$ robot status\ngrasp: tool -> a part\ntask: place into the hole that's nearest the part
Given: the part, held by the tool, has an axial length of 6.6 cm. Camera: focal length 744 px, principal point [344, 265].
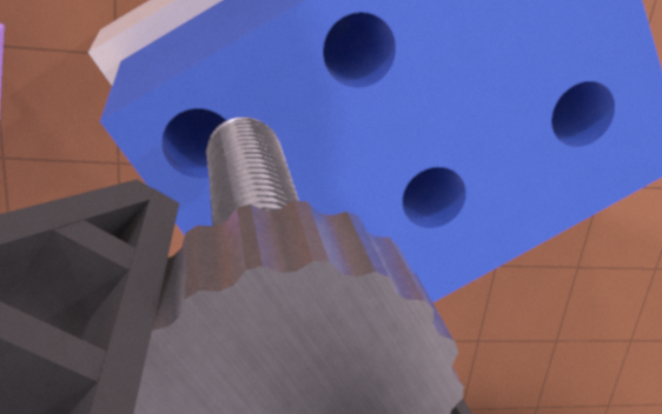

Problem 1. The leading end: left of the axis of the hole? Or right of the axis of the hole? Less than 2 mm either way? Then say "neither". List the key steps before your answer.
Leading end at [244, 151], hole at [199, 144]
Gap along the axis ≈ 11.9 mm
Pushed straight in, it lands at [239, 128]
Its miss has a component of 41.6 px right
Scale that way ≈ 5.81 px/mm
Offset = 41.6 / 5.81 = 7.2 mm
Answer: right
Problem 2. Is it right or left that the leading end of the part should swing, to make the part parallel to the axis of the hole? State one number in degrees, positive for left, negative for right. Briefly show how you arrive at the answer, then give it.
Leading end at [244, 151]
50 mm back along its center line: [276, 314]
If it were straight, that would be at [276, 314]
The difference has a component of 0.0 px right
At about 9.86 px/mm, that's 0.0 / 9.86 = 0.0 mm
Its rear end leans asin(0.0 / 50) = 0° that way
Answer: 0
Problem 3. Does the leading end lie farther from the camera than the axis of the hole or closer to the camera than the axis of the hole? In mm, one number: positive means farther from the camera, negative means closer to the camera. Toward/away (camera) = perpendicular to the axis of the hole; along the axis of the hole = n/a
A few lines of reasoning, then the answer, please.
Leading end at [244, 151], hole at [199, 144]
Gap along the axis ≈ 11.9 mm
Pushed straight in, it lands at [239, 128]
Its miss has a component of 11.5 px closer to the camera
Scale that way ≈ 5.56 px/mm
Offset = 11.5 / 5.56 = 2.1 mm
Answer: -2.1
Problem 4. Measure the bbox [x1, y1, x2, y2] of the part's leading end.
[207, 116, 279, 184]
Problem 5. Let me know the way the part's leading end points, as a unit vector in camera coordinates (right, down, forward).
[-0.18, -0.46, 0.87]
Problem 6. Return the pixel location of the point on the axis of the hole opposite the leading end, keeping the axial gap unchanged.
[200, 168]
